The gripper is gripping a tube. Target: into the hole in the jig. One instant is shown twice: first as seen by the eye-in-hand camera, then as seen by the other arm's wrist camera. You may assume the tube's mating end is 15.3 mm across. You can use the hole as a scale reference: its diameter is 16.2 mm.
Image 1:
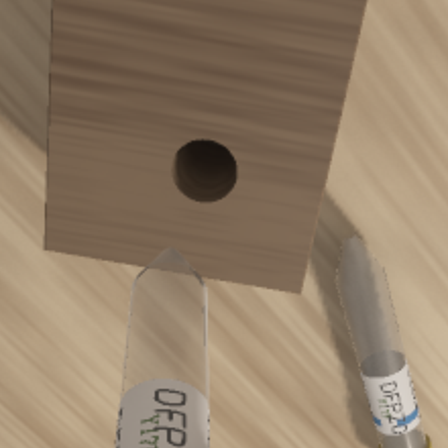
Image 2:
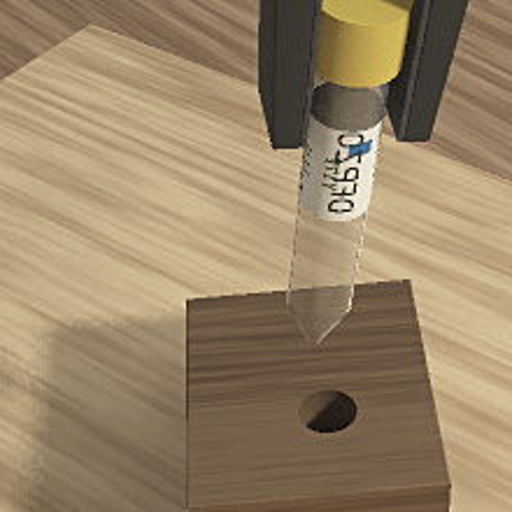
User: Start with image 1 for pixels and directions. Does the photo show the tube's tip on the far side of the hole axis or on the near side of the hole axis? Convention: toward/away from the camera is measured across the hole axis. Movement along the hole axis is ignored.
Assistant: Far side
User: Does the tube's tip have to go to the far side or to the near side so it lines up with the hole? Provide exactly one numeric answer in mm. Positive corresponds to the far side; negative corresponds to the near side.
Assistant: -6.8
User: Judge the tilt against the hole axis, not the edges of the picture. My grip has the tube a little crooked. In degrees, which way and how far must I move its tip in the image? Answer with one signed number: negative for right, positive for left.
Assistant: -9°
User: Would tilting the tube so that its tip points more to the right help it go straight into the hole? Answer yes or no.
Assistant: yes
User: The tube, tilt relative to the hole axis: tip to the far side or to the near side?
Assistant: Near side
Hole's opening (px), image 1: (204,171)
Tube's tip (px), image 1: (170,255)
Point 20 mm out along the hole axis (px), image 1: (194,203)
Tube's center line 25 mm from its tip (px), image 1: (167,329)
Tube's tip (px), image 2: (313,337)
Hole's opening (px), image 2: (327,411)
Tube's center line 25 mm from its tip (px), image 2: (323,267)
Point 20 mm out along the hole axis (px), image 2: (324,359)
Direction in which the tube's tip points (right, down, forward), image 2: [-0.09, 0.55, 0.83]
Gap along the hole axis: 34.1 mm
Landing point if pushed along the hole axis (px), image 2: (319,429)
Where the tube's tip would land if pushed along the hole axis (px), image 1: (190,194)
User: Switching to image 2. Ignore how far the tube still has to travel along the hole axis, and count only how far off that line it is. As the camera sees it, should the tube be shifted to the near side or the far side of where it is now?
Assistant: the far side
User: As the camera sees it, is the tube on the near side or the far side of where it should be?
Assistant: the near side
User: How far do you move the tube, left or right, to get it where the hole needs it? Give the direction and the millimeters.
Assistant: 2.4 mm right
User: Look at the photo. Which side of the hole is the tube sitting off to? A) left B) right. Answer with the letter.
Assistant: A
